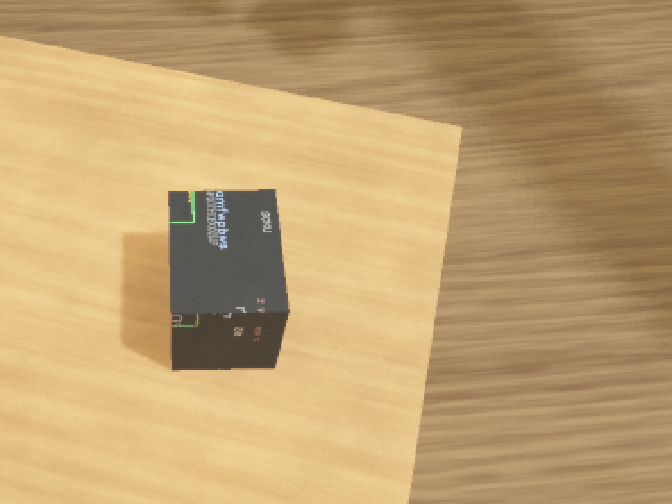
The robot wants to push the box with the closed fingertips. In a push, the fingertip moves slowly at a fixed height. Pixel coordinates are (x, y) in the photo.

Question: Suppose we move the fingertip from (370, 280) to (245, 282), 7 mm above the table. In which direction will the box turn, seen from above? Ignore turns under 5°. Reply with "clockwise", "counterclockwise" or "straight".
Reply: counterclockwise
